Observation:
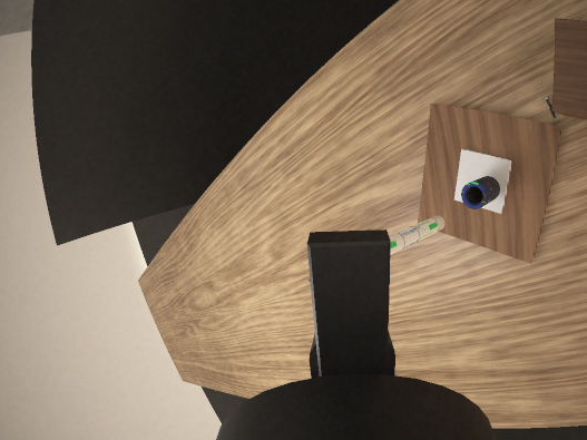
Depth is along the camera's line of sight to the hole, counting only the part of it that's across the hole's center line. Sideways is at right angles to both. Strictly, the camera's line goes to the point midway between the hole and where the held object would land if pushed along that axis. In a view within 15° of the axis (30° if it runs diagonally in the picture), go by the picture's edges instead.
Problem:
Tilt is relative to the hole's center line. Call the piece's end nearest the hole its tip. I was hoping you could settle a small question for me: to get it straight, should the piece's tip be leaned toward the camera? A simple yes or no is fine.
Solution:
Yes
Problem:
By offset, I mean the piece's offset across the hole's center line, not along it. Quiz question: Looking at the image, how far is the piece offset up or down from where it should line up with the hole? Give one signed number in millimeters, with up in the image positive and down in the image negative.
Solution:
-6.0 mm
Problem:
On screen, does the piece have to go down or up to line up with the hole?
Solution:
Up
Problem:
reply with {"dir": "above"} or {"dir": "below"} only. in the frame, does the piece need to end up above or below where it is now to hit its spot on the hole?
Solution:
{"dir": "above"}
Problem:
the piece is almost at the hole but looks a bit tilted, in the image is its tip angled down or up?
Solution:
its tip is angled down.
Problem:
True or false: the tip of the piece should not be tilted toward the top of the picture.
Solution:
False
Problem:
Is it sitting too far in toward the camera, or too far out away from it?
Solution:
Too far out away from it
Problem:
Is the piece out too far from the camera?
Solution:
Yes
